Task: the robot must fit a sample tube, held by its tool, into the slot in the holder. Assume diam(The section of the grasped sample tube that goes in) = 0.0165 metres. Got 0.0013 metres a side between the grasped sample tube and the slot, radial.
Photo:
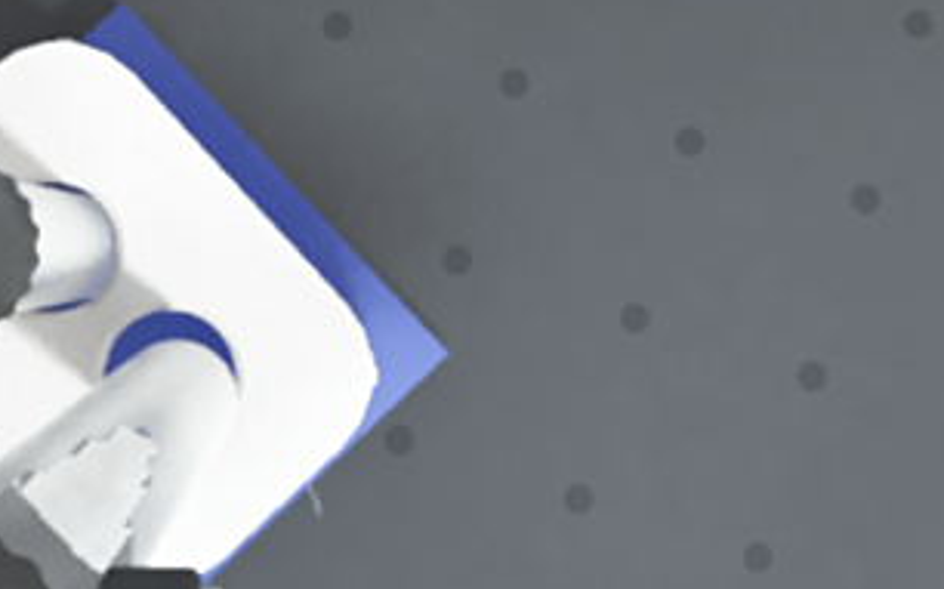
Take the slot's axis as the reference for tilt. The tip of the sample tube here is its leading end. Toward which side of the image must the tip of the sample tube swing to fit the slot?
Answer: Left

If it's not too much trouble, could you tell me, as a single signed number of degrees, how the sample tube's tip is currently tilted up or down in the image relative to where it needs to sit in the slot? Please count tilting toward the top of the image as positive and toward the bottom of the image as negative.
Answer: +3.3°

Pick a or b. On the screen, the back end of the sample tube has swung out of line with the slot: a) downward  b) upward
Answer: a

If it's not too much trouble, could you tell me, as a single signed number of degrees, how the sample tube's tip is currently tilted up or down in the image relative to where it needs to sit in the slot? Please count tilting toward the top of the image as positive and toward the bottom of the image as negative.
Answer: +3.3°

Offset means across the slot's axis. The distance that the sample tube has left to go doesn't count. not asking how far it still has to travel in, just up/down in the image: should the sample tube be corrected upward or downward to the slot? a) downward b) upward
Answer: b

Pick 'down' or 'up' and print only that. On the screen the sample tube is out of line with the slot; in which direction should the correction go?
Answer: up

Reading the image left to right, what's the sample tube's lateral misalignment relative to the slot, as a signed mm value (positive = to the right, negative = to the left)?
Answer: +2.4 mm

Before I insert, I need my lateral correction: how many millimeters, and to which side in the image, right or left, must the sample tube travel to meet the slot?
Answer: 2.4 mm, left

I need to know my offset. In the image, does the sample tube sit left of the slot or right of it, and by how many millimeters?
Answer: Right of it, 2.4 mm
